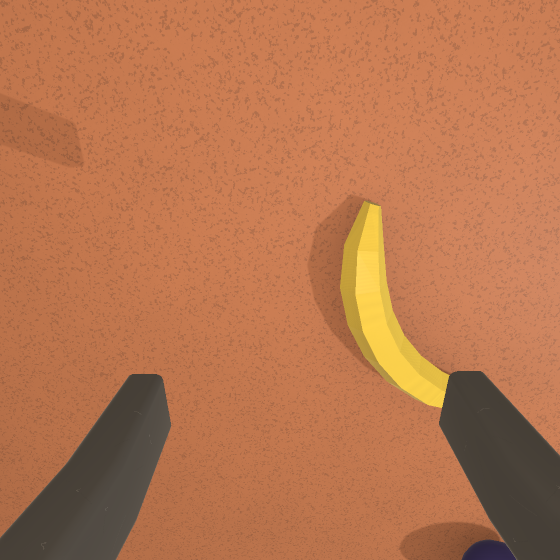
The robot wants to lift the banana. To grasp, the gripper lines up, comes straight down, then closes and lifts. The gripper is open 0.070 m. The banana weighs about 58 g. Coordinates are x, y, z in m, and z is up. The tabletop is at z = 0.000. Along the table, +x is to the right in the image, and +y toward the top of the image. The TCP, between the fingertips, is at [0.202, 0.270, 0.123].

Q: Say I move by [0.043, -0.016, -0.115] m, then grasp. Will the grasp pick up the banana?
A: Yes.
